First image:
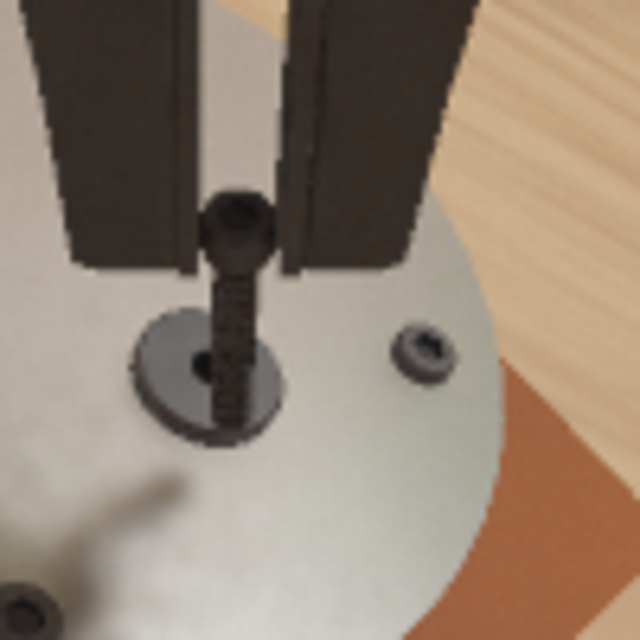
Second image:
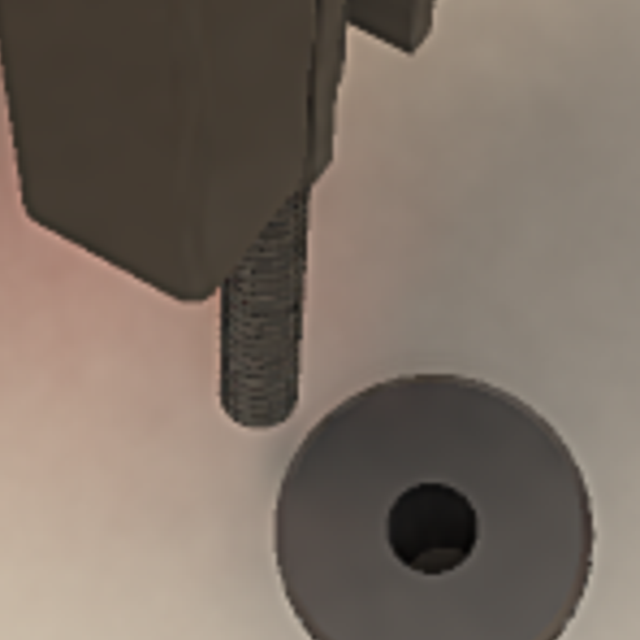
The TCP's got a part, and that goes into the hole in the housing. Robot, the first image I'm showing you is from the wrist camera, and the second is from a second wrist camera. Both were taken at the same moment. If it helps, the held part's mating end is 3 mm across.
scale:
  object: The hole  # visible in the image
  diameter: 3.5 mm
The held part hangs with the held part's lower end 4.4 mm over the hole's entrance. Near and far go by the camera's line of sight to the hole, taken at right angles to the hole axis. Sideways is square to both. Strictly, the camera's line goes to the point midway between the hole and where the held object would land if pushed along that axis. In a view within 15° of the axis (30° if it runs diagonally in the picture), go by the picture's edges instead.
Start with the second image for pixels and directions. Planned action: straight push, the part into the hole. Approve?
No. Tilt the part's tail end 6° left and 18° down in the image, pivoting on its bottom. Shift the part 6.1 mm right and 4.2 mm down in the image. Then push it straight in.
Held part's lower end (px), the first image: (230, 416)
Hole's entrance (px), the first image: (212, 368)
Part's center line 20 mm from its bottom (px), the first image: (237, 244)
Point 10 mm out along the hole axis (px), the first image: (259, 287)
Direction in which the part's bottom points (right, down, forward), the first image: [0.00, 0.56, 0.83]
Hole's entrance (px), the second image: (432, 528)
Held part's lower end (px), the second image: (258, 396)
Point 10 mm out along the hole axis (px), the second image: (421, 475)
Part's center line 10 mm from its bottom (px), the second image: (264, 243)
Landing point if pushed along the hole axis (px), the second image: (269, 422)
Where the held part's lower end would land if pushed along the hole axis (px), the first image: (210, 449)
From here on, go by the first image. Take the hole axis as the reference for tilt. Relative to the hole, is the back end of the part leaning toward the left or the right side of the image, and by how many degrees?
Toward the left side, 15 degrees
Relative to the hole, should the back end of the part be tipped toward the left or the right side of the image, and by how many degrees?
Toward the right side, 15 degrees
